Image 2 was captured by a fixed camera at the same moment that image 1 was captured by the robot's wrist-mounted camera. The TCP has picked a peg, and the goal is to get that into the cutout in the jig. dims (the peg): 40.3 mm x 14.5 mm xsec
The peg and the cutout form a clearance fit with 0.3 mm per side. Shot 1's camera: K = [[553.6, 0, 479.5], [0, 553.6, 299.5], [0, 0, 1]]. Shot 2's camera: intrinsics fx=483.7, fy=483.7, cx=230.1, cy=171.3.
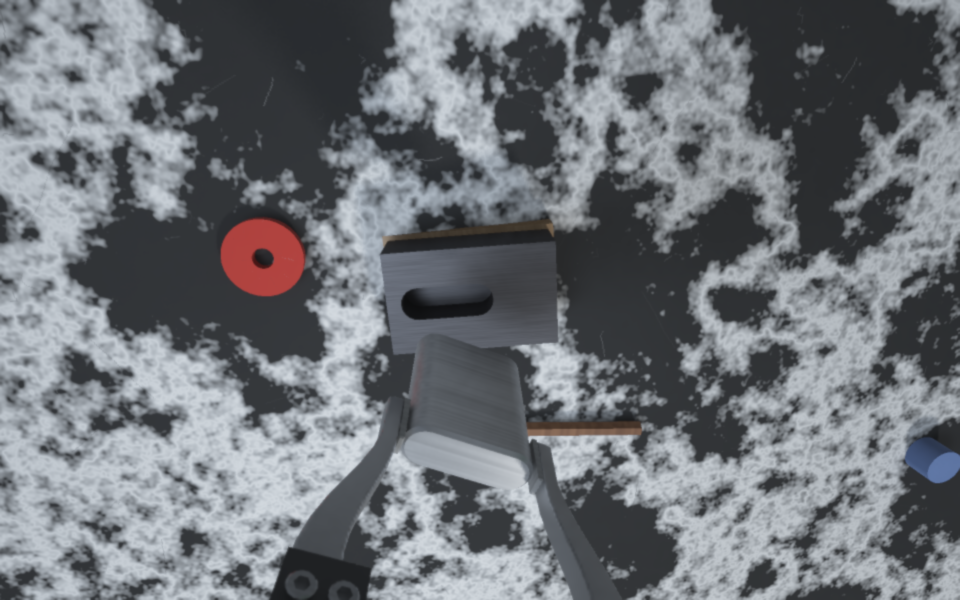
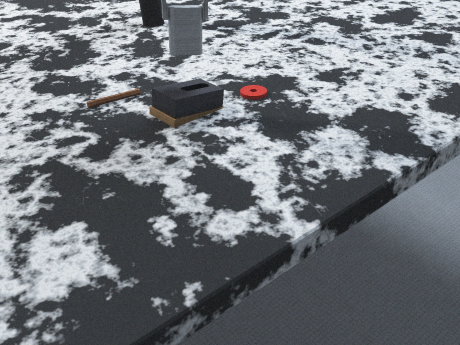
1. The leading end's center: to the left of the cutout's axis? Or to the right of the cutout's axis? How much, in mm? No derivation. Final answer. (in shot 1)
Right, 9.8 mm
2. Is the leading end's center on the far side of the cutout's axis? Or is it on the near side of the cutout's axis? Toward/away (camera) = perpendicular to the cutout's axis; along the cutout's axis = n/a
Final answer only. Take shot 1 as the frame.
Far side
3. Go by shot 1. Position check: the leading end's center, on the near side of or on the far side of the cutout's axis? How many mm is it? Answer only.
Far side, 8.1 mm
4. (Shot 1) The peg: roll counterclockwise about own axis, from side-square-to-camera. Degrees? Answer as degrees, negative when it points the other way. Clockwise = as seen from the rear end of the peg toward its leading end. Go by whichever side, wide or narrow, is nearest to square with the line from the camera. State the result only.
-22
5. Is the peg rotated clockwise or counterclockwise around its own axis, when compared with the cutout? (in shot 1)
Clockwise
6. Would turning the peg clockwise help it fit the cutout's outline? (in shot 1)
No.
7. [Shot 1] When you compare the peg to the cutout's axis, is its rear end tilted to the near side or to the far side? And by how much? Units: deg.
Far side, 5°
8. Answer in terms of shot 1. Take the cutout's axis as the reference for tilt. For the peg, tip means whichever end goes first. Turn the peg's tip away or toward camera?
away
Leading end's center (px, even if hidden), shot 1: (467, 359)
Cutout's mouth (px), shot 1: (447, 302)
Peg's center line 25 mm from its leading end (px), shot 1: (467, 398)
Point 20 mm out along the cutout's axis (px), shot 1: (445, 319)
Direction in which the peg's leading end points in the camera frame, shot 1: [-0.02, -0.43, 0.90]
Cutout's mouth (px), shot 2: (195, 86)
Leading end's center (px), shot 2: (186, 54)
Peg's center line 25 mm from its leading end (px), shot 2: (185, 33)
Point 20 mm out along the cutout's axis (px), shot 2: (195, 71)
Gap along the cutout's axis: 39.1 mm
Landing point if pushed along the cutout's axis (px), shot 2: (185, 85)
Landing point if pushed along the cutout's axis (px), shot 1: (468, 320)
